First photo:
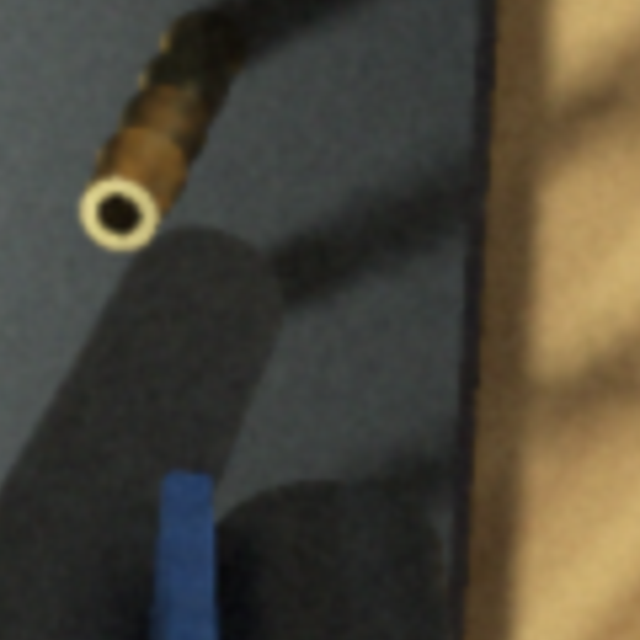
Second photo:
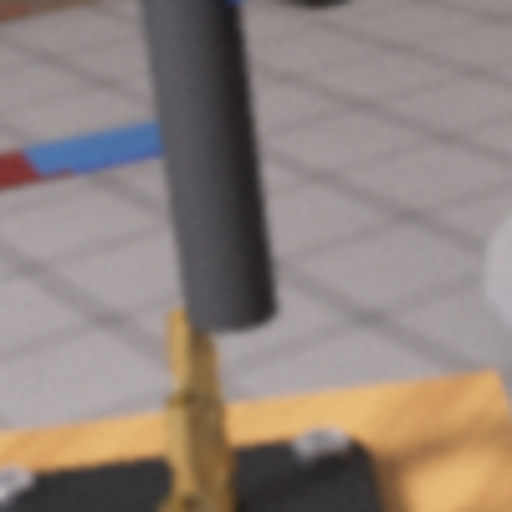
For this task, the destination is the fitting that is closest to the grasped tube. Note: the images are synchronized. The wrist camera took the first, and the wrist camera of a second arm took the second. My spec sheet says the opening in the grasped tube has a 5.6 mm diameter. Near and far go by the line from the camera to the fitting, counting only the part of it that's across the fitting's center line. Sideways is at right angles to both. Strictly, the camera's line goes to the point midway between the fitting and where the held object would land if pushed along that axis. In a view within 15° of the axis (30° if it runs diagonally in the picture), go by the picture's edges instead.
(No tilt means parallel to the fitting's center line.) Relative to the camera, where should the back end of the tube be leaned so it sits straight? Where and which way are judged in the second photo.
Toward the camera
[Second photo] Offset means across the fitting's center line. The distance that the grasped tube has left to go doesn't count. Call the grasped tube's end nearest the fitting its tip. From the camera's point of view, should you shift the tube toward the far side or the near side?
The far side
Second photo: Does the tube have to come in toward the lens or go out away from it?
out
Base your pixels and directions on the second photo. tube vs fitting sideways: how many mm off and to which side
4.4 mm, right
